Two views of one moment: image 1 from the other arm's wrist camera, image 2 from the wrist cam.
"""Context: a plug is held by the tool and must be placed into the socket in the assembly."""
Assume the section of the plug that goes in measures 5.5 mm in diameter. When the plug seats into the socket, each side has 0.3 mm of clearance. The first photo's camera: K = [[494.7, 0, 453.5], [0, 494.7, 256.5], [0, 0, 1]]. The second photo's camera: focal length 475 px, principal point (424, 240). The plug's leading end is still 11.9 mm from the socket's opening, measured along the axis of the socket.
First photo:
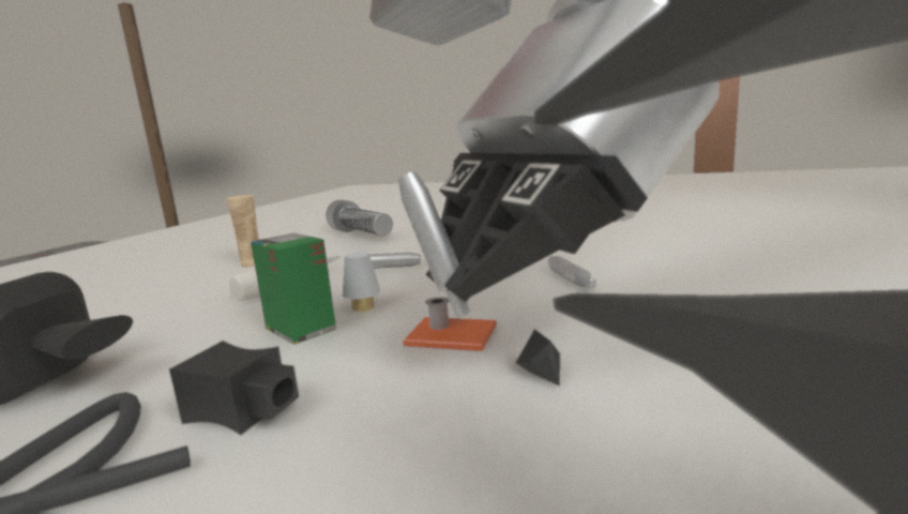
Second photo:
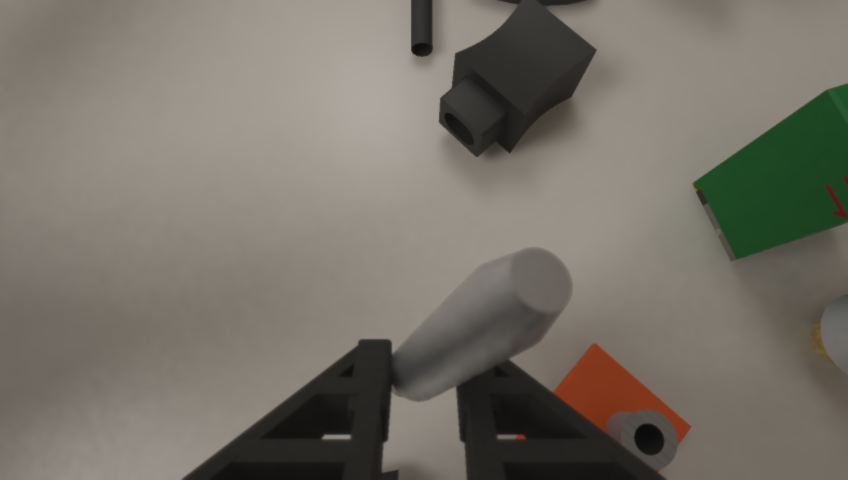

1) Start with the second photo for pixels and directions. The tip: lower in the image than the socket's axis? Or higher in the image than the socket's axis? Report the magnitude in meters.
higher, 0.0113 m

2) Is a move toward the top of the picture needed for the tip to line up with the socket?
no

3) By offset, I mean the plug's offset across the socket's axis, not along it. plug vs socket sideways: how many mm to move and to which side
50.2 mm, right

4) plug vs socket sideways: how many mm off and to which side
50.2 mm, left

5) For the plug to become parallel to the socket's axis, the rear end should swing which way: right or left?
left

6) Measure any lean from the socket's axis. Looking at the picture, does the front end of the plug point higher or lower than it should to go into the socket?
lower
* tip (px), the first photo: (463, 315)
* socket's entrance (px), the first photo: (437, 301)
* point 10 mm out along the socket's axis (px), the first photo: (435, 280)
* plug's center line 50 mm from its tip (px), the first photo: (409, 181)
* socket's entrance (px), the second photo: (649, 439)
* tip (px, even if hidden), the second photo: (401, 382)
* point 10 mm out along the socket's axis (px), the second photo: (673, 446)
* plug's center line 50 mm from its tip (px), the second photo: (530, 286)
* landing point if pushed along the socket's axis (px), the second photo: (404, 381)
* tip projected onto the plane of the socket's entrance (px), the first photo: (466, 346)
